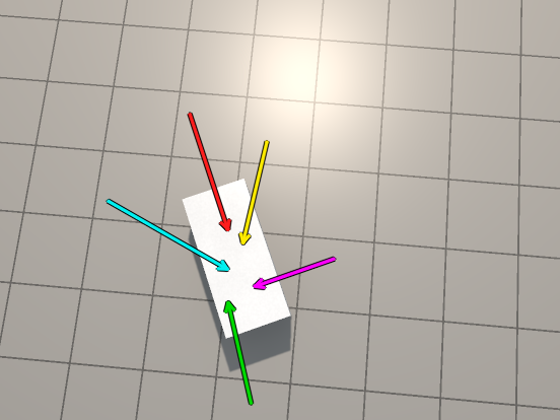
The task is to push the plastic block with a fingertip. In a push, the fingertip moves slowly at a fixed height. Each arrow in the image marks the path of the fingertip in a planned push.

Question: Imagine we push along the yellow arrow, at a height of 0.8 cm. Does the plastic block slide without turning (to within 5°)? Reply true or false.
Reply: false
